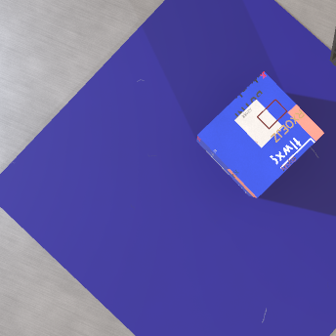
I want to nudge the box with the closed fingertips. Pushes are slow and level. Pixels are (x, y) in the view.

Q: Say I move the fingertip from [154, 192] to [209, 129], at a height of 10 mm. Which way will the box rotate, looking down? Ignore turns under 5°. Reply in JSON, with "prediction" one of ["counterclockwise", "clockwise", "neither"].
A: {"prediction": "clockwise"}
